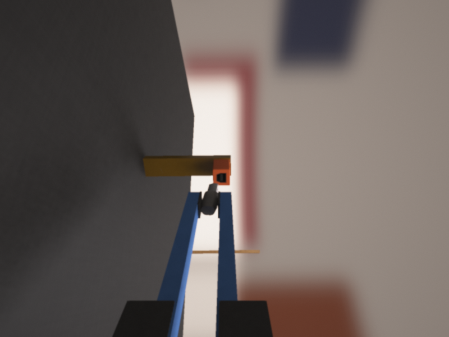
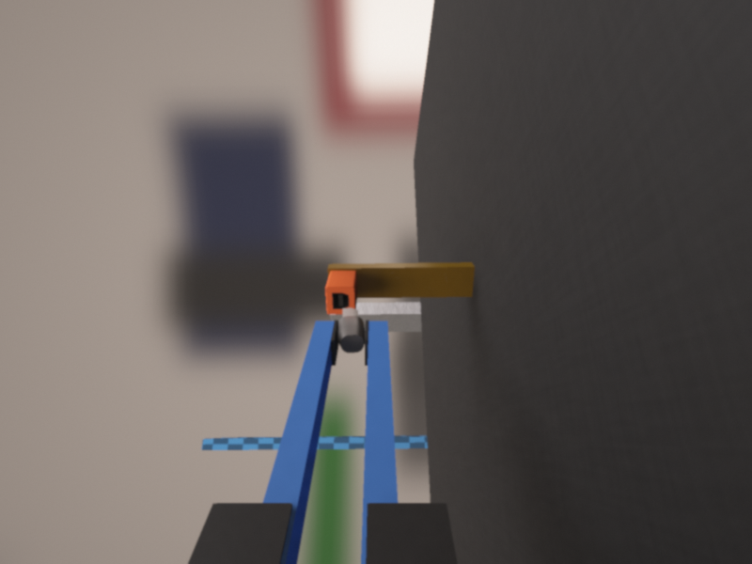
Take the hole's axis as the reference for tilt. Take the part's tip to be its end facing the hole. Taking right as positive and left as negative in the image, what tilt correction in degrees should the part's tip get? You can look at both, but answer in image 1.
-5°
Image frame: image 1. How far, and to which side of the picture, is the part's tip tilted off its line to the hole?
5° to the right
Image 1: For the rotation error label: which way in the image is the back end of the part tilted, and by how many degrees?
Left, 5°
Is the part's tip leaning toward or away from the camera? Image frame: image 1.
It's leaning toward the camera.
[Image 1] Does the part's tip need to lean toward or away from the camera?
It needs to lean away from the camera.
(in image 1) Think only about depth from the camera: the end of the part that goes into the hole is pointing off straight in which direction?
Toward the camera
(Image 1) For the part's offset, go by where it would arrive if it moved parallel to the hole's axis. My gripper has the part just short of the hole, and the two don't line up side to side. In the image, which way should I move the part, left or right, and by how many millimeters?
Right, 6 mm
